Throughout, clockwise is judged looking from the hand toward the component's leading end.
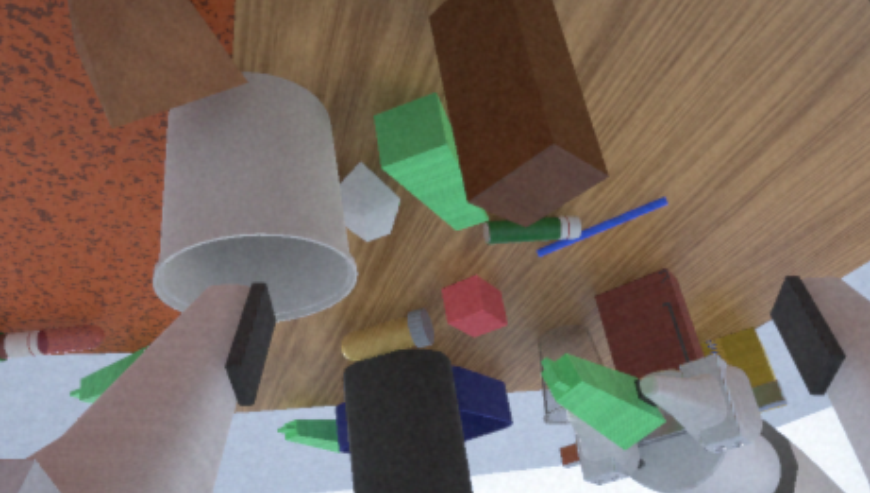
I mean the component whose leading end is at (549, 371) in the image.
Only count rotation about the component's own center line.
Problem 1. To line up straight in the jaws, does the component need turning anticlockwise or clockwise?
Anticlockwise
